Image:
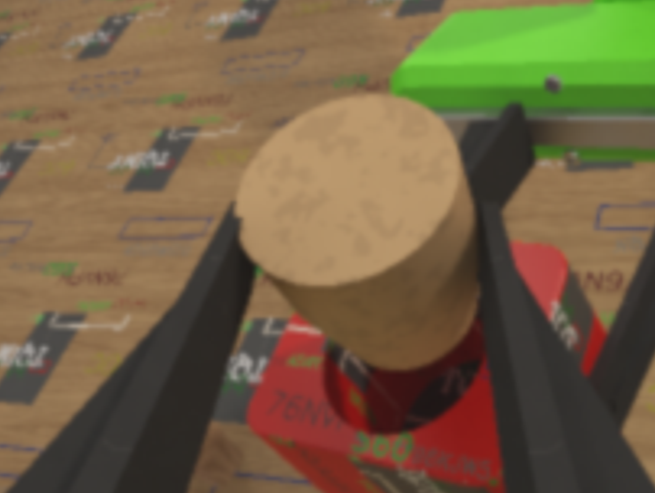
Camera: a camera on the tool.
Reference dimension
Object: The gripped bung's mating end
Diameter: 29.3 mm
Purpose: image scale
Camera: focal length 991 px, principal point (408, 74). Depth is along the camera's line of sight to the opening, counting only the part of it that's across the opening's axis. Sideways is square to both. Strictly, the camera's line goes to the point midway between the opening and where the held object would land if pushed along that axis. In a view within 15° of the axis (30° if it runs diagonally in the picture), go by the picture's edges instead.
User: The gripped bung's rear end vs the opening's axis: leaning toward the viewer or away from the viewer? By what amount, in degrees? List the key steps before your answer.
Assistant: If it were straight, the gripped bung would be seen about 41° from end-on
It's seen about 34° from end-on
Its rear end leans 41 - 34 = 7° toward the viewer, so its leading end points away from the viewer
Answer: Toward, 7°

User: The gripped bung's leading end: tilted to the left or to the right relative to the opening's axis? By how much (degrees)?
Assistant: Left, 6°

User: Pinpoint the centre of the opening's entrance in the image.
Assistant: (403, 347)

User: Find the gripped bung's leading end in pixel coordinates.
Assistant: (407, 302)

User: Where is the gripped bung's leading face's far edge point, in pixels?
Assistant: (371, 257)

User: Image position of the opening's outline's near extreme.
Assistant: (450, 409)

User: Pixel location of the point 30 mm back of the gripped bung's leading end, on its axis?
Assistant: (347, 186)

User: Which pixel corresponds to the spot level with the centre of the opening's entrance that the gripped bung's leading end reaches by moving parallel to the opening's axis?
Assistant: (435, 339)

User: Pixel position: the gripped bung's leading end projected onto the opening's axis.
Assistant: (374, 312)

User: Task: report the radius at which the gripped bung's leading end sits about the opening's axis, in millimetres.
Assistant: 5.6 mm
